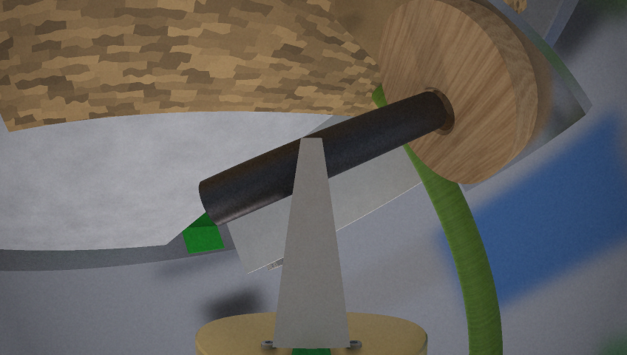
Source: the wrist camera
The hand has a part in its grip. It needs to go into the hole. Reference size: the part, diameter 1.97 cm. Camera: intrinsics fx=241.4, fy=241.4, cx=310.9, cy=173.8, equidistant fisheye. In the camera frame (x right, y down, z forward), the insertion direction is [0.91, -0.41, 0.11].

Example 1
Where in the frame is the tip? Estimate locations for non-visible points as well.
[432, 110]

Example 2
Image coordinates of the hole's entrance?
[436, 111]

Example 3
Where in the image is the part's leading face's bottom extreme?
[439, 128]

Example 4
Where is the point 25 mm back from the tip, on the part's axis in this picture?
[394, 125]

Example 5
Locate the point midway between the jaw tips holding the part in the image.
[311, 152]

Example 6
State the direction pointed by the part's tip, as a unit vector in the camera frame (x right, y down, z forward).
[0.91, -0.39, 0.15]

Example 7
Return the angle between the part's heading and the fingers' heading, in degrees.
65

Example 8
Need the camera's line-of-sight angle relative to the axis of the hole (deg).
51

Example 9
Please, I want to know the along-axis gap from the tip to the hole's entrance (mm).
4.0

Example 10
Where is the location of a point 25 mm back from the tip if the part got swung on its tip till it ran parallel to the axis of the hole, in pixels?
[393, 126]

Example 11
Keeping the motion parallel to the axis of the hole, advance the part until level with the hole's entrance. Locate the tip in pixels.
[437, 107]

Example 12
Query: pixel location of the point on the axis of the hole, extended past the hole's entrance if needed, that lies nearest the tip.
[431, 113]

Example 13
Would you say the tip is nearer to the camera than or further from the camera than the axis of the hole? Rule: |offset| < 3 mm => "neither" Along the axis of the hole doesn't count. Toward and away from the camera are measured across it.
neither

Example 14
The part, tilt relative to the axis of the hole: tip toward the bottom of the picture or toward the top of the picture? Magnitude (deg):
1° down

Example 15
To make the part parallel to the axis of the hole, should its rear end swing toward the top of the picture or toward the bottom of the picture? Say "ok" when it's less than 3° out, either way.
ok

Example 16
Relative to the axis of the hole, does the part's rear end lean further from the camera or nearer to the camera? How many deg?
2° nearer

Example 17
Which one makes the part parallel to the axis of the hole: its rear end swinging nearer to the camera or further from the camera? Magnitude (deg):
2° further
